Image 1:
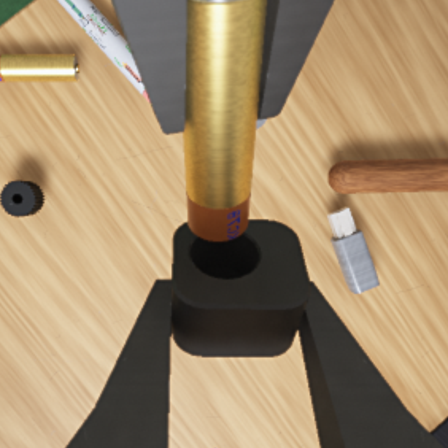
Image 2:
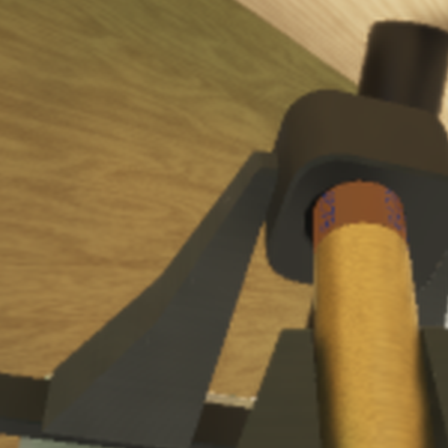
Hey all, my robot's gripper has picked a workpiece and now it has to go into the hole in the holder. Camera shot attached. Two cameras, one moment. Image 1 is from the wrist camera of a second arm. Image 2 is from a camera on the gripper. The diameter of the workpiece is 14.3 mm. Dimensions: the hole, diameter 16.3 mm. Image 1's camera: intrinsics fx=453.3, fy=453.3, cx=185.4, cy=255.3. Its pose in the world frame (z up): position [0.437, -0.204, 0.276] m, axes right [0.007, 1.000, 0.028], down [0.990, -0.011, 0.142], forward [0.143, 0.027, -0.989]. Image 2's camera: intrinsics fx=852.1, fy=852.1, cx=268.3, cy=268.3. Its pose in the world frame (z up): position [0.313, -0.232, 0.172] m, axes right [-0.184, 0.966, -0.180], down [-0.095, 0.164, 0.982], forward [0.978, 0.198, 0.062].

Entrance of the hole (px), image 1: (224, 251)
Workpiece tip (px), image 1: (218, 220)
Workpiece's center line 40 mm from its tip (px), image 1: (220, 50)
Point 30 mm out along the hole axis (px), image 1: (238, 140)
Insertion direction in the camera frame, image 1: [-0.02, 0.69, 0.72]
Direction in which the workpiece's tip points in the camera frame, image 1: [0.04, 0.67, 0.74]
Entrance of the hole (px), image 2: (352, 222)
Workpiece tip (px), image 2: (357, 215)
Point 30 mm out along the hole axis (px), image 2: (377, 357)
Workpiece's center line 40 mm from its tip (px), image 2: (373, 422)
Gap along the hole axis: 5.0 mm
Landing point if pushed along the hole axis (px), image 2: (354, 196)
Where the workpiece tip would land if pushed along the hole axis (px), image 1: (216, 235)
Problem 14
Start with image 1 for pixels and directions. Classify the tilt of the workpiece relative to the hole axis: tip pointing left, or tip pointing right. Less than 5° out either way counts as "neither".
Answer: neither
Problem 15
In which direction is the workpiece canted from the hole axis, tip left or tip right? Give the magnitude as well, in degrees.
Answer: Right, 4°
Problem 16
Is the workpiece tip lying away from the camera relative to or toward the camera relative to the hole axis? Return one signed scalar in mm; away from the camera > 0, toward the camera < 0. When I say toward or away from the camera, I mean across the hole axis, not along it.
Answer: +5.1
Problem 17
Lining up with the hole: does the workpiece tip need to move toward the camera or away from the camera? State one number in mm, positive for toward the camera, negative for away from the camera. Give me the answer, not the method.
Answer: +5.1
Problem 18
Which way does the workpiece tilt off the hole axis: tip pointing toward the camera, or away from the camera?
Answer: Away
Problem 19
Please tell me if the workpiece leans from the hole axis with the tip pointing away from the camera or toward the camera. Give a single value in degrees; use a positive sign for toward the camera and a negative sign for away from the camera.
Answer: -2
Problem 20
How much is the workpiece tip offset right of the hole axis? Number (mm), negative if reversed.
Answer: -2.4
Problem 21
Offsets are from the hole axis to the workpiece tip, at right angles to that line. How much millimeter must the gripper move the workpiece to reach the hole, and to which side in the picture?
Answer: 2.4 mm to the right
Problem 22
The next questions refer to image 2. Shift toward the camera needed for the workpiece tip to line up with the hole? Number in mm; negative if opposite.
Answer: -5.5
